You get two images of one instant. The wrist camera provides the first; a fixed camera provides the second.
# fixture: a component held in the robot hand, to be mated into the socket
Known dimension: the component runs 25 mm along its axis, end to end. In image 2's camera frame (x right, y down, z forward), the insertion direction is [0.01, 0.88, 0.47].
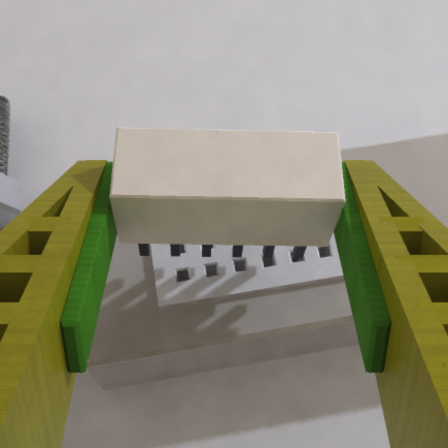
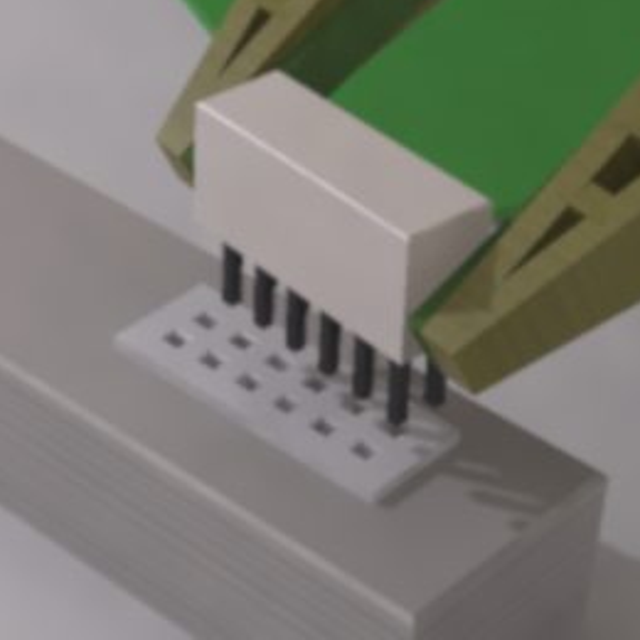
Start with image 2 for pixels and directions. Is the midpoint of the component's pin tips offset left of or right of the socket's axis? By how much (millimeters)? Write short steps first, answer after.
Leading end at (330, 350), socket at (283, 382)
Gap along the axis ≈ 7.3 mm
Pushed straight in, it lands at (323, 405)
Its miss has a component of 42.9 px right
Scale that way ≈ 9.58 px/mm
Offset = 42.9 / 9.58 = 4.5 mm
So: 4.5 mm right
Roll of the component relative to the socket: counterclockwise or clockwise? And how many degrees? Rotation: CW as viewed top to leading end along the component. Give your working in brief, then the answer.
Across its leading end, its midline runs from (306, 361) to (353, 339)
Matched to the socket, that would run from (310, 364) to (349, 336)
So it's rolled about 10° clockwise
So: 10 deg clockwise
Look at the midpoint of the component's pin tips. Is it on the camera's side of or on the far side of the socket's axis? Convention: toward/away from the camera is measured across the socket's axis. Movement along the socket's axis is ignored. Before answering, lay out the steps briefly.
Image 2: leading end at (330, 350), socket at (283, 382)
Image 1: leading end at (221, 239), socket at (251, 249)
Let g be the gap along the axis, d the offset away from image 2's camera, and s the offset to the right in image 2
s ≈ 4.5 mm
In image 2 it looks 4.0 mm out along the axis: 0.8 g + 0.61 d - 0.01 s = 4.0
In image 1 it looks 1.3 mm out along the axis: 0.37 g - 0.59 d - 0.72 s = 1.3
Solving: g = 7.4 mm, d = -3.1 mm
So: camera's side
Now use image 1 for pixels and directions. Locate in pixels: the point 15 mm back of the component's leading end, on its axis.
(225, 196)
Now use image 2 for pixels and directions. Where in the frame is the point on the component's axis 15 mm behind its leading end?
(335, 231)
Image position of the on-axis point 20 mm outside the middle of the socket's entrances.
(299, 228)
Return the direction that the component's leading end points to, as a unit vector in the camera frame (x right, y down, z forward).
[0.06, 0.89, 0.46]
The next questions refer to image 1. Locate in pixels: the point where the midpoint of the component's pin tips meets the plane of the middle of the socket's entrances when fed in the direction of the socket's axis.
(221, 255)
